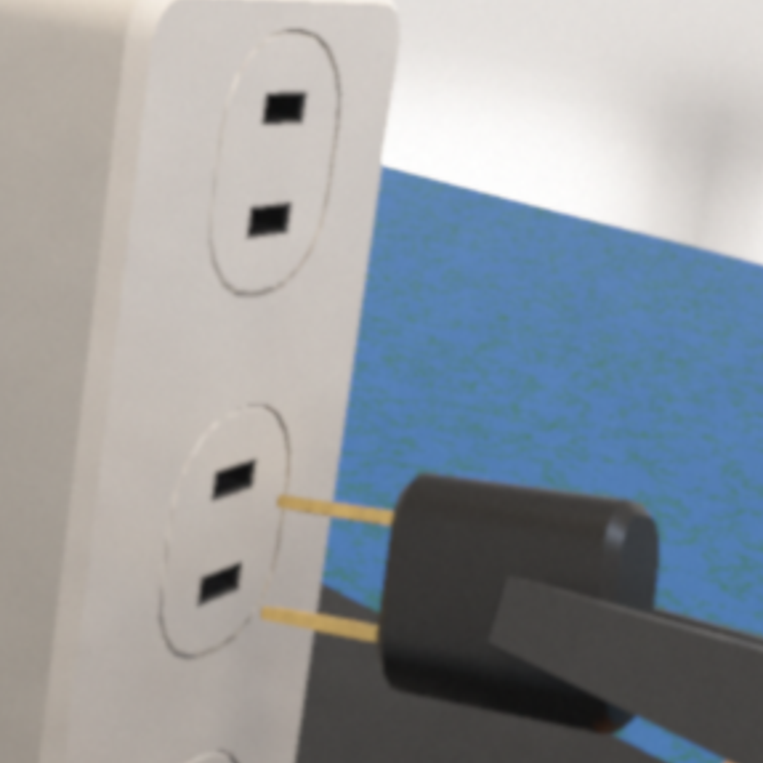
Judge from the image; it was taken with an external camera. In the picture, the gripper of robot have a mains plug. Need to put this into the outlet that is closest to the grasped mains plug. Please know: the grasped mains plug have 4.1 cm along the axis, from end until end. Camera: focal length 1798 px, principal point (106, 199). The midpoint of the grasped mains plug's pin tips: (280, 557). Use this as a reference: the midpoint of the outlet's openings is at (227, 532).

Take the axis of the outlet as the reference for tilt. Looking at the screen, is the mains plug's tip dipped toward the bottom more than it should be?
Yes
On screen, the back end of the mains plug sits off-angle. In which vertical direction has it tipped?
Up
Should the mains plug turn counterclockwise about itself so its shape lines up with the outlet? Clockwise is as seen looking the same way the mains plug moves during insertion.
yes
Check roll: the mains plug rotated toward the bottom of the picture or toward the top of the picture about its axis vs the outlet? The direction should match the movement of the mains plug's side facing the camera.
up
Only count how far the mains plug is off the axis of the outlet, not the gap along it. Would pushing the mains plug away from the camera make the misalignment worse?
Yes
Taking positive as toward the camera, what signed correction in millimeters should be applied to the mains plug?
+4 mm
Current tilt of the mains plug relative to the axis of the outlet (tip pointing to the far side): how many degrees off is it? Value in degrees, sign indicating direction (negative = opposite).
0
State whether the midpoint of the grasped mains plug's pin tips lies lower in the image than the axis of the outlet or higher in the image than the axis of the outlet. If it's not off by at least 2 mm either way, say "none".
none
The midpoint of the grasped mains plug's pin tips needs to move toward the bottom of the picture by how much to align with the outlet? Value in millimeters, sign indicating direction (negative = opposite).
-1
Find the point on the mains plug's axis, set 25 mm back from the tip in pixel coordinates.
(484, 593)
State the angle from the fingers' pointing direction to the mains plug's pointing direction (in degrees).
10°
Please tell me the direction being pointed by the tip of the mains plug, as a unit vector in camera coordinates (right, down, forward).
[-0.83, -0.04, 0.56]
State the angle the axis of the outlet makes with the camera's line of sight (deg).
60°
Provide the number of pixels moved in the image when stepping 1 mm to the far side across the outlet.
4.4
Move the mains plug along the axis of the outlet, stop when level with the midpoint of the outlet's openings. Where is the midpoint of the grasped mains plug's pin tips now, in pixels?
(242, 543)
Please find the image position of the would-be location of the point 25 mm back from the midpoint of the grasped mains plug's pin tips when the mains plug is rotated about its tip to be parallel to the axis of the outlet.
(474, 632)
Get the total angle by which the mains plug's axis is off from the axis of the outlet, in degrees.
10°
